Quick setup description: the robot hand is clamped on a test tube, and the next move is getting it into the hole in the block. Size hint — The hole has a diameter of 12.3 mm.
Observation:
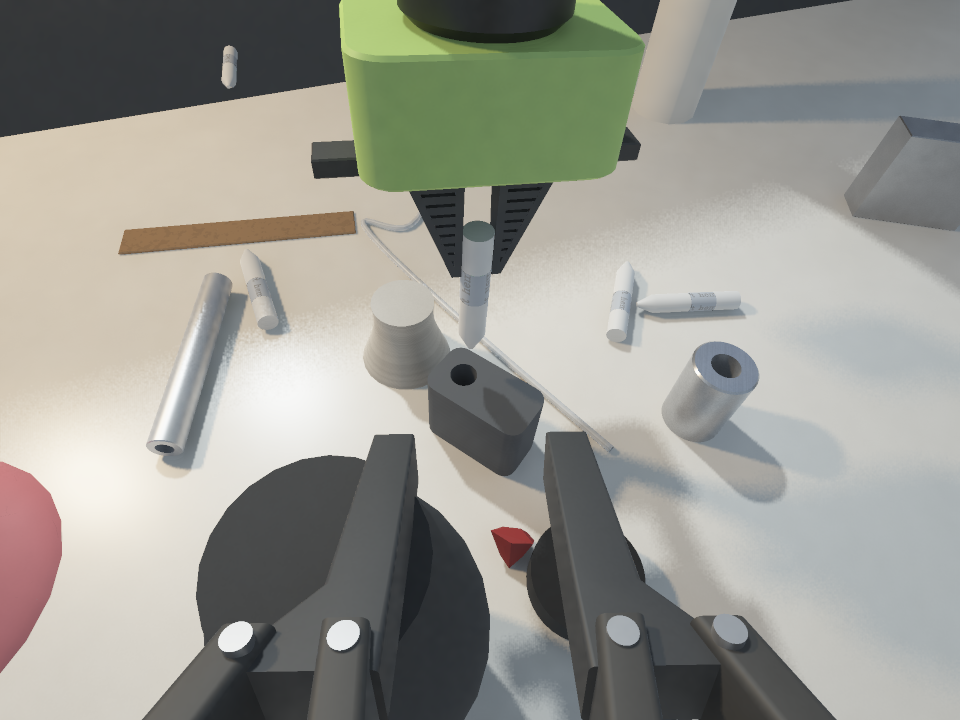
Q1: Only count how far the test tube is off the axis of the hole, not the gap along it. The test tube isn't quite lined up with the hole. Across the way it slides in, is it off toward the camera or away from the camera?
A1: away
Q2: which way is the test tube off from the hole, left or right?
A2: right
